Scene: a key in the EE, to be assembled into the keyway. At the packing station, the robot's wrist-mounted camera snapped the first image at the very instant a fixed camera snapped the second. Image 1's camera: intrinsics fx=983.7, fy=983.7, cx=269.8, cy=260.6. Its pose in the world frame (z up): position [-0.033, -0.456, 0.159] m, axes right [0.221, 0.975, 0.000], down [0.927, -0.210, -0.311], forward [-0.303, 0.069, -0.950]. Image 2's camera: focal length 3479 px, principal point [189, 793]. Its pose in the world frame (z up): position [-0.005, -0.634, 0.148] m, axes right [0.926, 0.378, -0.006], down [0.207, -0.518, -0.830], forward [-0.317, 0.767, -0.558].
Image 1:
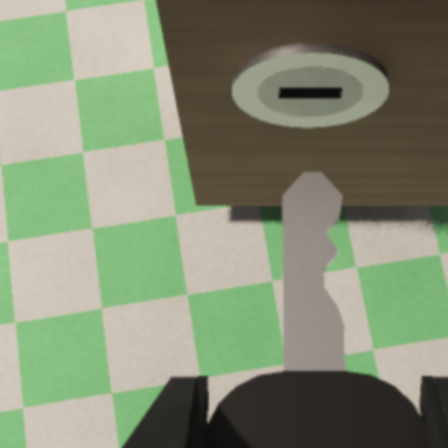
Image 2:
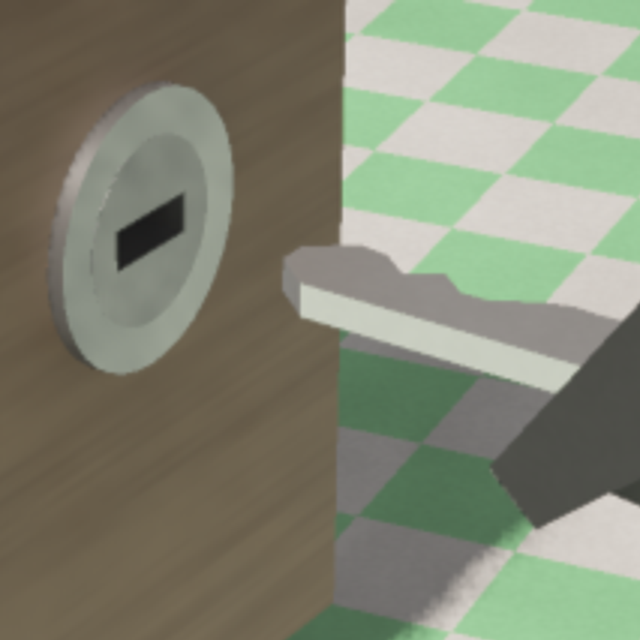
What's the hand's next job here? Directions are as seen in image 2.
It's lined up and straight, so guide it straight in.
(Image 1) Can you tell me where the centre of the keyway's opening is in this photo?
[310, 92]
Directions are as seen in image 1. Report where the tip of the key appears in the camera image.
[312, 175]
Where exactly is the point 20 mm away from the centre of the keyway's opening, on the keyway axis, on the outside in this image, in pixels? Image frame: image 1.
[312, 245]
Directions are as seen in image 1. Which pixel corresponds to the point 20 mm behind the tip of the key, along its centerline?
[314, 338]
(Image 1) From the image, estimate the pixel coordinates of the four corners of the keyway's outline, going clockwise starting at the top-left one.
[278, 87], [342, 87], [341, 98], [278, 98]
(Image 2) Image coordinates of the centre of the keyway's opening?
[150, 231]
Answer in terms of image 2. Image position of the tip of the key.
[292, 268]
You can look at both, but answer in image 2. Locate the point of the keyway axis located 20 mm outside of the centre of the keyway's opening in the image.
[405, 306]
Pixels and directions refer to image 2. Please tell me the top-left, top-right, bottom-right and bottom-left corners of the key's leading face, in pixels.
[283, 258], [301, 246], [301, 278], [282, 290]
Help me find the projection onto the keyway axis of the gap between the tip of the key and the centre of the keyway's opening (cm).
1.13
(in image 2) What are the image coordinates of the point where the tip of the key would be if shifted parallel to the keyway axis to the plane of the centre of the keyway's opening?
[150, 227]
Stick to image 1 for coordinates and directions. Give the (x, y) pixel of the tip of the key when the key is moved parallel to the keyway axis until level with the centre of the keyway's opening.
[310, 91]
